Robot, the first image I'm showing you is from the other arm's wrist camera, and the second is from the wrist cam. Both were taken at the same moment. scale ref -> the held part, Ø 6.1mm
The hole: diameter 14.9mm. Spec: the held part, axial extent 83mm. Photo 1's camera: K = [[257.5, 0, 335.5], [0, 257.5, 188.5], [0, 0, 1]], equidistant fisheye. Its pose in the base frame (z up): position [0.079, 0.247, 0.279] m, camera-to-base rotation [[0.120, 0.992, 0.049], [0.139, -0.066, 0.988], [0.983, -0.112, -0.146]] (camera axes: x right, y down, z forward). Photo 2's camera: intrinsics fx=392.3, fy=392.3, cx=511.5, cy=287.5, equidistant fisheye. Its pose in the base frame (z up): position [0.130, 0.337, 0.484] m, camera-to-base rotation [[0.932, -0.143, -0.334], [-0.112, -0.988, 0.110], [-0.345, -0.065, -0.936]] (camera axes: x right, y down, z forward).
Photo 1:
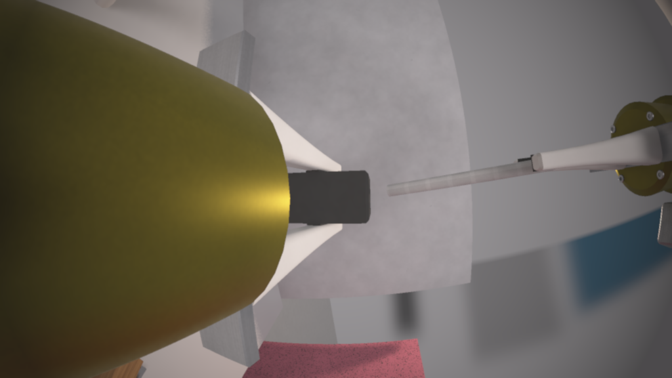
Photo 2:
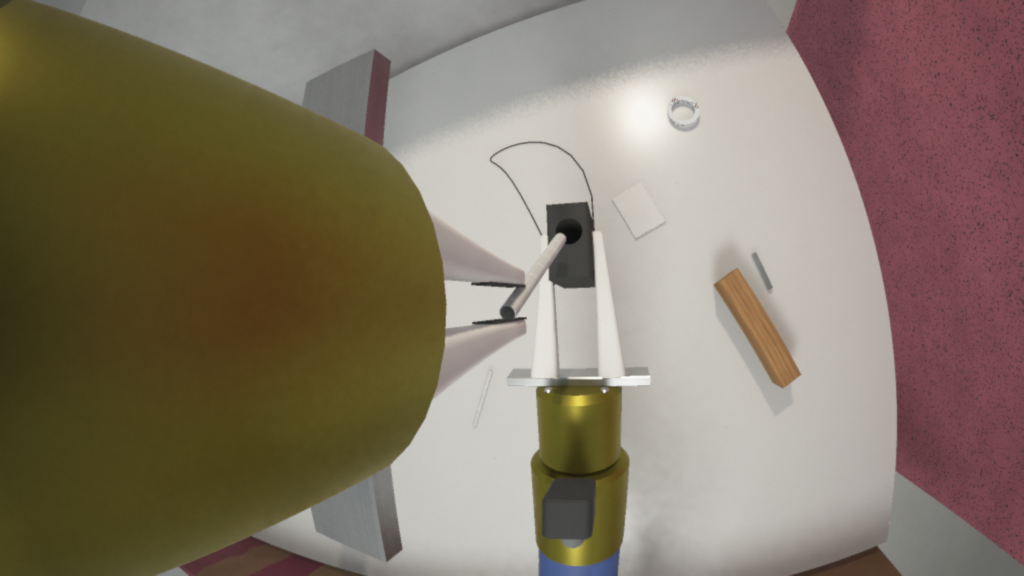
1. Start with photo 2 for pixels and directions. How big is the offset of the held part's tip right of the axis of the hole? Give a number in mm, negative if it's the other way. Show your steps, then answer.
Leading end at (560, 239), hole at (568, 231)
Gap along the axis ≈ 10.3 mm
Pushed straight in, it lands at (562, 242)
Its miss has a component of 6.2 px left
Scale that way ≈ 1.8 px/mm
Offset = 6.2 / 1.8 = 3.4 mm
Answer: -3.4
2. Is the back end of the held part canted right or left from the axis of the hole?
Left
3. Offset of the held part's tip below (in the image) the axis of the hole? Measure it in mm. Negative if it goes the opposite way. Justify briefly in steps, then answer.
Leading end at (560, 239), hole at (568, 231)
Gap along the axis ≈ 10.3 mm
Pushed straight in, it lands at (562, 242)
Its miss has a component of 11.0 px down in the image
Scale that way ≈ 1.78 px/mm
Offset = 11.0 / 1.78 = 6.2 mm
Answer: 6.2
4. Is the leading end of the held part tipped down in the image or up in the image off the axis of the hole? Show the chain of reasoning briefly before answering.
Leading end at (560, 239)
50 mm back along its center line: (534, 275)
If it were straight, that would be at (542, 215)
The difference has a component of 57.3 px down in the image
At about 2.42 px/mm, that's 57.3 / 2.42 = 23.7 mm
Its back end leans asin(23.7 / 50) = 28° that way, so its leading end points up in the image
Answer: Up
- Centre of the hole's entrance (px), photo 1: (369, 197)
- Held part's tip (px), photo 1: (389, 190)
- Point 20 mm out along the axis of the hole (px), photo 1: (406, 197)
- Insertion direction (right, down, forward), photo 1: [-0.99, 0.02, 0.15]
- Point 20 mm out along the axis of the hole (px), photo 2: (564, 223)
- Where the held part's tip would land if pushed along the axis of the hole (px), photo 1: (369, 191)
